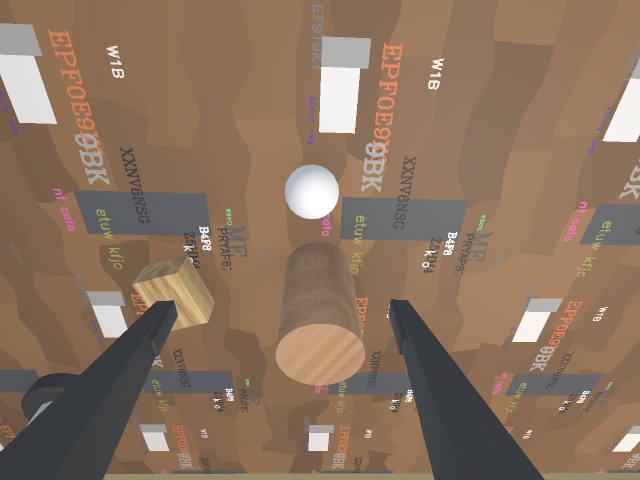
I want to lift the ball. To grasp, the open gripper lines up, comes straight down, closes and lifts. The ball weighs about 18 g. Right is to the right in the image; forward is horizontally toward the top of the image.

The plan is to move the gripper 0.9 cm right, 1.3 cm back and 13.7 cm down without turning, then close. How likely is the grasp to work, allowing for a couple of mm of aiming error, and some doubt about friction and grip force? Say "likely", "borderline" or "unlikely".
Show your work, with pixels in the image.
Open fingertips: (259, 188) and (362, 188)
Their height above the table: 2.3 cm
Way in: clear.
The fingers overlap it by 1.6 cm from their tips.
Width at the pads: 3.6 cm
Once gripped, the pads press on it about 15° from head-on.
Weight: about 18 g
Center of mass: (311, 192), 0.4 cm horizontally from the middle of where it's gripped
The pads can hold that.
Answer: likely

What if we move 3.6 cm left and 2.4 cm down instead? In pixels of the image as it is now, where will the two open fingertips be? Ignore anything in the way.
(104, 266) and (287, 266)

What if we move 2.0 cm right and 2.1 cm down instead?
(245, 270) and (428, 270)

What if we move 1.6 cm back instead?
(187, 341) and (385, 340)

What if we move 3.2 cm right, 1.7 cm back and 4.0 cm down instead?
(283, 275) and (438, 275)

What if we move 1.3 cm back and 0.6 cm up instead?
(179, 348) and (388, 346)

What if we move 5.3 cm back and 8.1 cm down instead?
(239, 284) and (355, 283)

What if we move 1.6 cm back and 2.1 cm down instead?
(202, 300) and (375, 300)

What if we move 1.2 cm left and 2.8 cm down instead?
(171, 261) and (348, 261)
